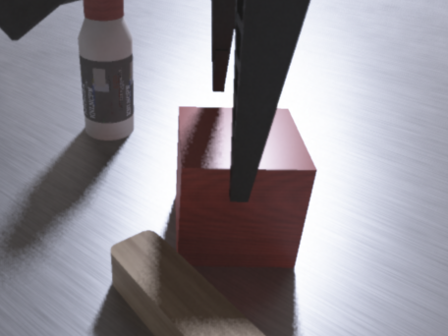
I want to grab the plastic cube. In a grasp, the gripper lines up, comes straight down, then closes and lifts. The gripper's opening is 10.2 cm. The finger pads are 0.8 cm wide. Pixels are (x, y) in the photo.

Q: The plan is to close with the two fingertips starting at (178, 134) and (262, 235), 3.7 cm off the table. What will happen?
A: It's held firmly, and lifts cleanly.
